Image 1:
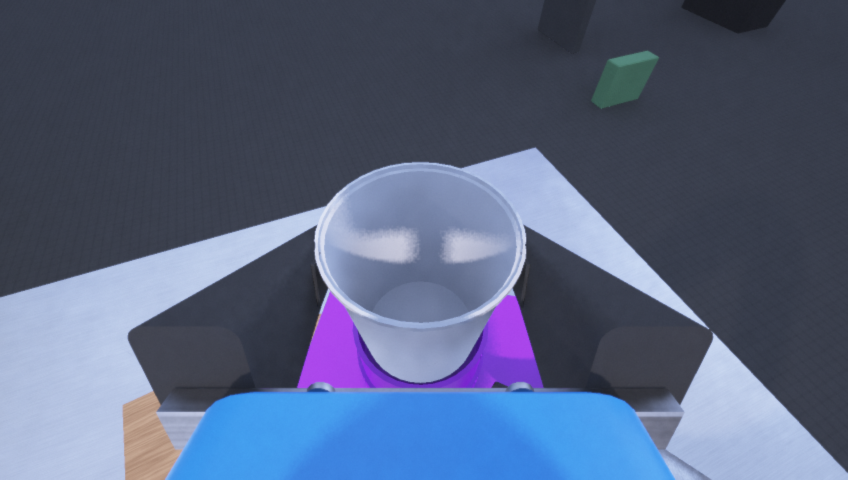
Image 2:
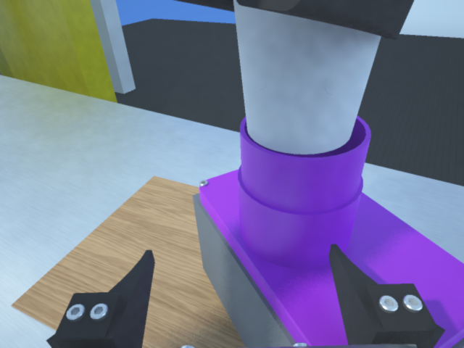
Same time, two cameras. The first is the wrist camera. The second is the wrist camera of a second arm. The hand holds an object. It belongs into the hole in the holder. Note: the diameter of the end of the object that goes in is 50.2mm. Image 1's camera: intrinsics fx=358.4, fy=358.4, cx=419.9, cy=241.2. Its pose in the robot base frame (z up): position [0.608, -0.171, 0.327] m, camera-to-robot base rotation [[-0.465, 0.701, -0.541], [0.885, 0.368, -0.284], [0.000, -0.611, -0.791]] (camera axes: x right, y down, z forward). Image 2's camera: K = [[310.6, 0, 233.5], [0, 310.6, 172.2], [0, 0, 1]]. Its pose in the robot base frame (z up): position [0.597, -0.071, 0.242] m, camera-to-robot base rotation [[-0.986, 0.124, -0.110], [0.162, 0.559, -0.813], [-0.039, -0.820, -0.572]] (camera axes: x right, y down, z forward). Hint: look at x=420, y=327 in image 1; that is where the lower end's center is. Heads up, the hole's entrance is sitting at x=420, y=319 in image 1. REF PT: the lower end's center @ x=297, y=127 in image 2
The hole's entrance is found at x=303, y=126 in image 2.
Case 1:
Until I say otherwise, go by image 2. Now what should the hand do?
It's lined up and straight, so guide it straight in.
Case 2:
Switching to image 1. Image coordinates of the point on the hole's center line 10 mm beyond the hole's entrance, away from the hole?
x=420, y=310
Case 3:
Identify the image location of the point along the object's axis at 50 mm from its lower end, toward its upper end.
x=420, y=266
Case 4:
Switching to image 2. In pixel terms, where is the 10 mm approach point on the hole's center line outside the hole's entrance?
x=305, y=107
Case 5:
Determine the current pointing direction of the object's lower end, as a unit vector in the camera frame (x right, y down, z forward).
[0.04, 0.82, 0.57]
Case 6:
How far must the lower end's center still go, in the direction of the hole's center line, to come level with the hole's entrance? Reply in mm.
0 mm
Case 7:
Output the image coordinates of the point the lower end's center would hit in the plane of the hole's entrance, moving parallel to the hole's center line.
x=297, y=128
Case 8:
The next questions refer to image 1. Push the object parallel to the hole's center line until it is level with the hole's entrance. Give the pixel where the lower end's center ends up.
x=420, y=327
